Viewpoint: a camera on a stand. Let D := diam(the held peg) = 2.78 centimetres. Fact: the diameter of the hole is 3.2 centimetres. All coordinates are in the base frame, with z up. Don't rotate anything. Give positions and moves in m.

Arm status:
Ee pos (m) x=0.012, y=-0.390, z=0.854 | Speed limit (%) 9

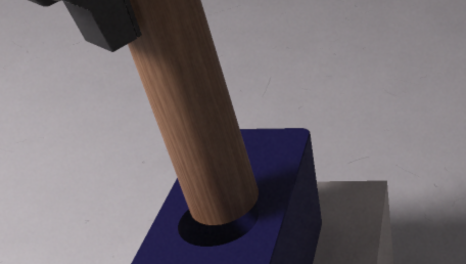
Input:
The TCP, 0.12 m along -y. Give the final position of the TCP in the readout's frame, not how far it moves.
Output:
x=0.012, y=-0.510, z=0.854

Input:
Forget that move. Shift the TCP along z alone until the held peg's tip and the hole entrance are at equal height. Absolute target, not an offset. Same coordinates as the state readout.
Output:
x=0.012, y=-0.390, z=0.849
